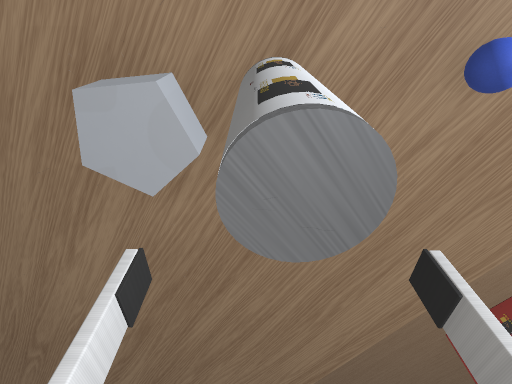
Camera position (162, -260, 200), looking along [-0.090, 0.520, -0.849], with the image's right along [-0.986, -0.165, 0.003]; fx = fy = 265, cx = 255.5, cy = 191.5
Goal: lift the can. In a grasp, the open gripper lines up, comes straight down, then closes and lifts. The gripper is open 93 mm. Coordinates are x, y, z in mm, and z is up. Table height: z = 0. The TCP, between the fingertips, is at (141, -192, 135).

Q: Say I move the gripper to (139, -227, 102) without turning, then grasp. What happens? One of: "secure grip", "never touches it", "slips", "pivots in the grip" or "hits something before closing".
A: secure grip
